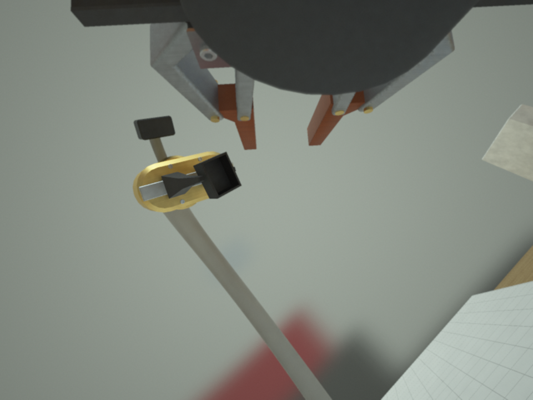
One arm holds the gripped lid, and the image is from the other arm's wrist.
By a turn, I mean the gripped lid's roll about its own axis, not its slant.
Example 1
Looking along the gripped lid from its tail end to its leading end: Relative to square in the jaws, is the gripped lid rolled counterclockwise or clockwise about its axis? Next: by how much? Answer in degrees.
9° clockwise
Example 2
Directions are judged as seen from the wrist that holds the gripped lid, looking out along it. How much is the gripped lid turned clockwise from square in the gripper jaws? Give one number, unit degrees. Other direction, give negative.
9
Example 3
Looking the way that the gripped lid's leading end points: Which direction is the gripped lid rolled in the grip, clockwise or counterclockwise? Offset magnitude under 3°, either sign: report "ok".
clockwise
